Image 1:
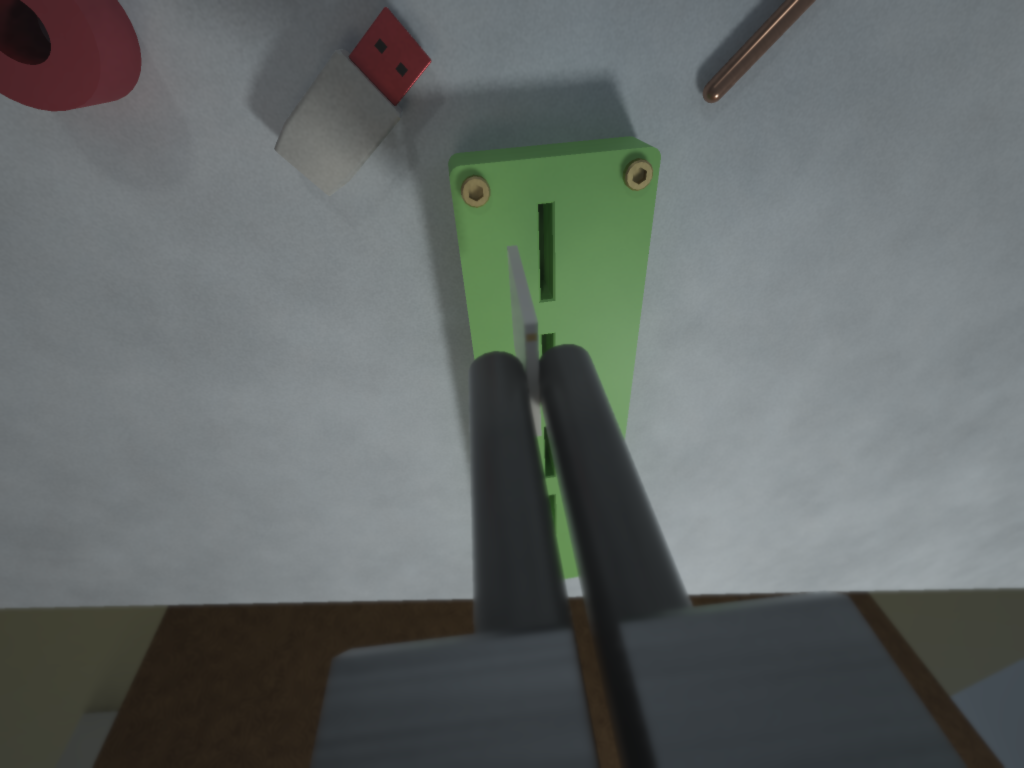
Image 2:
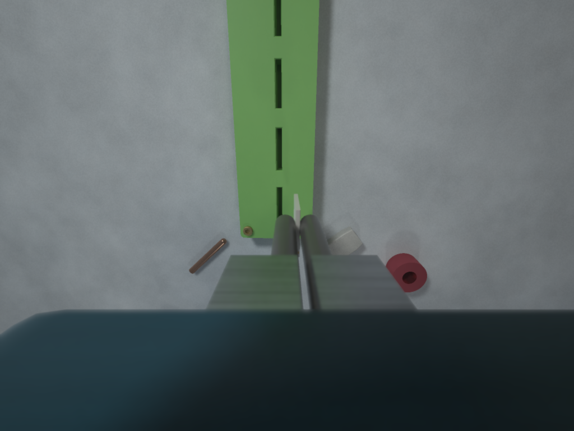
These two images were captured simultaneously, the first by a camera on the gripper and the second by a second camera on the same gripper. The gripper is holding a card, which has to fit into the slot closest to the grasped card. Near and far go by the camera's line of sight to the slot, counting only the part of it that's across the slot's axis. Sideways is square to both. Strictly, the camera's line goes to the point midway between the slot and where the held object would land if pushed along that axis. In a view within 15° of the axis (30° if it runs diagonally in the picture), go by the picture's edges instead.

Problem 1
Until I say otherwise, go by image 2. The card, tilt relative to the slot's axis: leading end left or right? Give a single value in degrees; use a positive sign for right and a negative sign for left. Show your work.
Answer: Leading end at [295, 213]
30 mm back along its center line: [297, 232]
If it were straight, that would be at [294, 232]
The difference has a component of 2.7 px right
At about 2.1 px/mm, that's 2.7 / 2.1 = 1.3 mm
Its tail end leans asin(1.3 / 30) = 2° that way, so its leading end points left
=> -2
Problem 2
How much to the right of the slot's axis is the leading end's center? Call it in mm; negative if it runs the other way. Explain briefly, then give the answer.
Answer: Leading end at [295, 213], slot at [279, 206]
Gap along the axis ≈ 18.8 mm
Pushed straight in, it lands at [295, 205]
Its miss has a component of 15.9 px right
Scale that way ≈ 1.51 px/mm
Offset = 15.9 / 1.51 = 10.5 mm
=> 10.5
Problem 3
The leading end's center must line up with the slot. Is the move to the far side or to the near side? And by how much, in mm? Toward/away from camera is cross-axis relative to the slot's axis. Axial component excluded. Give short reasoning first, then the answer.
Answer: Image 2: leading end at [295, 213], slot at [279, 206]
Image 1: leading end at [515, 297], slot at [546, 255]
Let g be the gap along the axis, d the offset away from image 2's camera, and s the offset to the right in image 2
s ≈ 10.5 mm
In image 2 it looks 1.7 mm out along the axis: 0.28 g + 0.95 d - 0.11 s = 1.7
In image 1 it looks 4.7 mm out along the axis: 0.42 g - 0.76 d - 0.49 s = 4.7
Solving: g = 18.8 mm, d = -2.5 mm
=> Far side, 2.5 mm
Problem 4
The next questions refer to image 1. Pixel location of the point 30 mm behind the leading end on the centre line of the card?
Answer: [532, 378]
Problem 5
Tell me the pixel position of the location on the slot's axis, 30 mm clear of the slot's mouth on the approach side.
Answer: [575, 311]
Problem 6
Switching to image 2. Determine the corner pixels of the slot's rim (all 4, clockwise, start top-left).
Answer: [276, 187], [282, 187], [282, 224], [277, 224]
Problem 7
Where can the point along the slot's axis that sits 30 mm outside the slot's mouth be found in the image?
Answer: [275, 221]
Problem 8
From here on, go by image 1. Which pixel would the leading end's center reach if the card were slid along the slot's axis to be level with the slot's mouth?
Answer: [505, 264]
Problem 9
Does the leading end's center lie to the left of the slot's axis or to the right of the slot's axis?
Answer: Left
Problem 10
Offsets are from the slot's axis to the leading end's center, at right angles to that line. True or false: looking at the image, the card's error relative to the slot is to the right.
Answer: False
